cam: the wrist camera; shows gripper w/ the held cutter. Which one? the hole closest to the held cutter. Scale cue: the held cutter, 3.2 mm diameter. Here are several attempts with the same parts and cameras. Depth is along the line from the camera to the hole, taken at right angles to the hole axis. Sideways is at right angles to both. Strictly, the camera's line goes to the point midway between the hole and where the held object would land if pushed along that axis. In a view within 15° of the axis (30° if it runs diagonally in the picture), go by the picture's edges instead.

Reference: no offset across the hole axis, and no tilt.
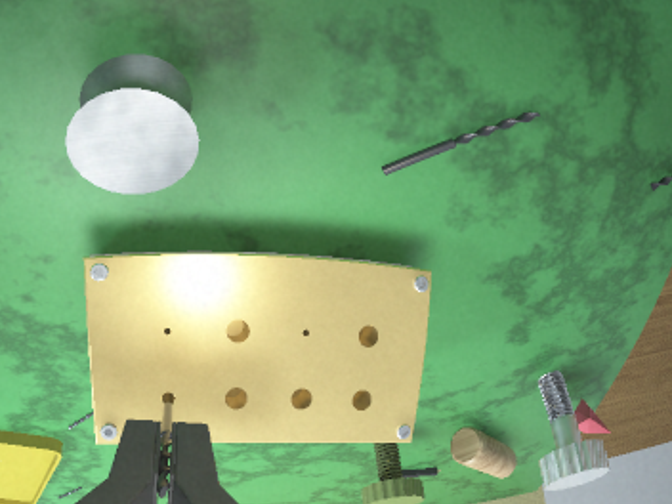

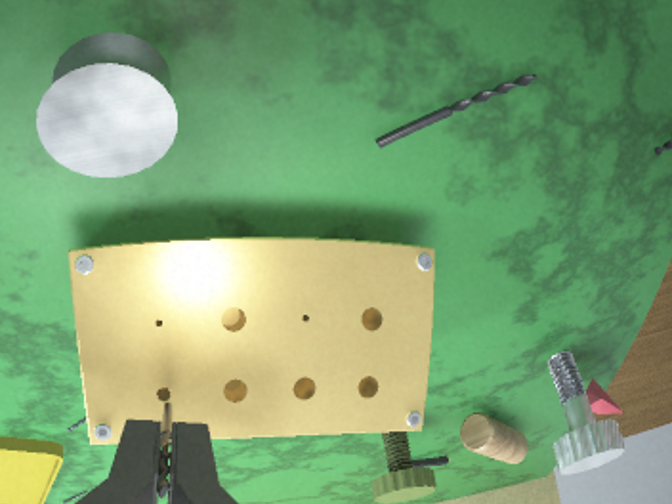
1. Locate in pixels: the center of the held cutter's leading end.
(168, 406)
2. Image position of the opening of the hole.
(163, 394)

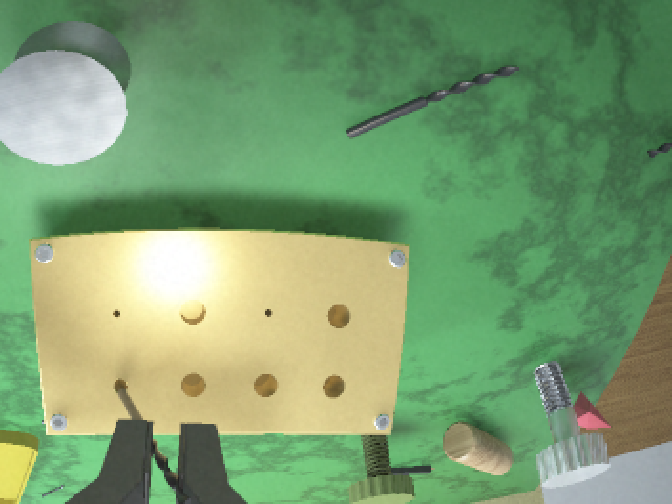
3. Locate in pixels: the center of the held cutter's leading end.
(122, 392)
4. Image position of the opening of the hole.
(120, 386)

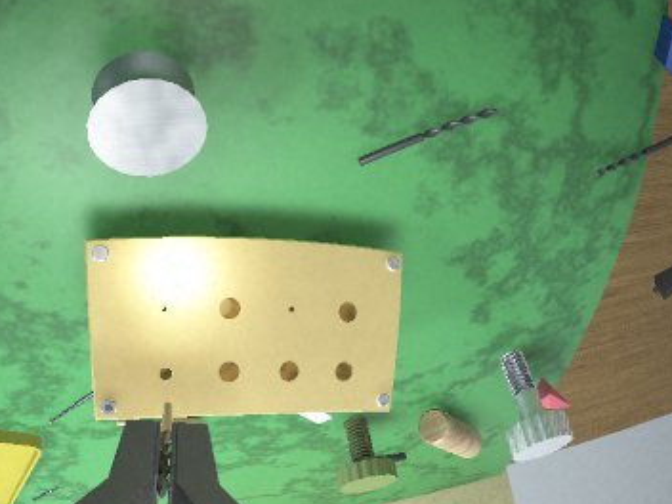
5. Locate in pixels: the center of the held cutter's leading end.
(168, 406)
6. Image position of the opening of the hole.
(165, 373)

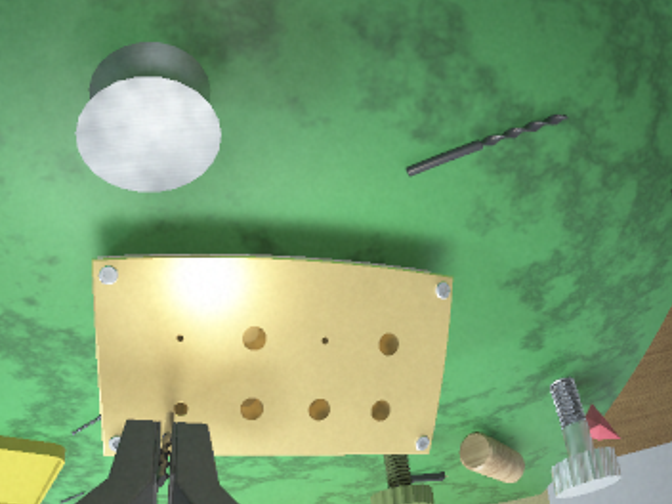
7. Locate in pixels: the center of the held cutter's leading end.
(170, 416)
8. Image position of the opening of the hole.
(180, 409)

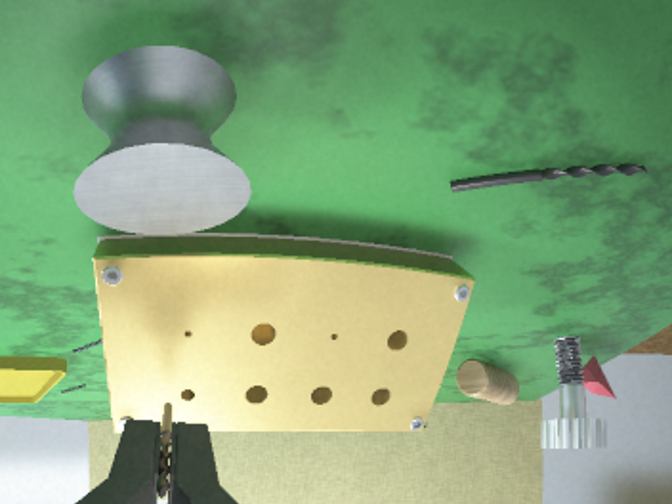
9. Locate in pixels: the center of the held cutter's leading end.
(168, 406)
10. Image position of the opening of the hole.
(187, 395)

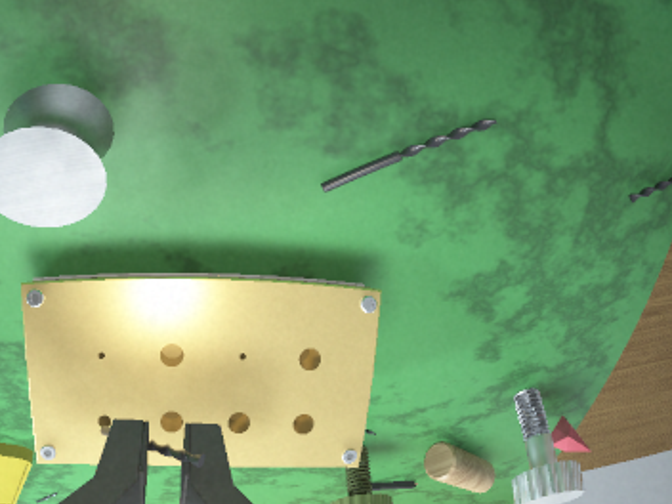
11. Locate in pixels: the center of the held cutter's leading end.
(104, 430)
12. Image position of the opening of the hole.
(104, 421)

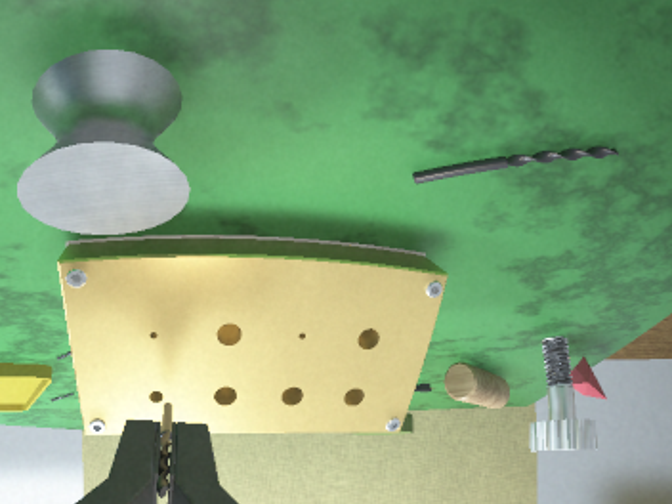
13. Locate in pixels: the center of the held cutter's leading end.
(168, 406)
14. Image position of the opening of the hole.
(156, 397)
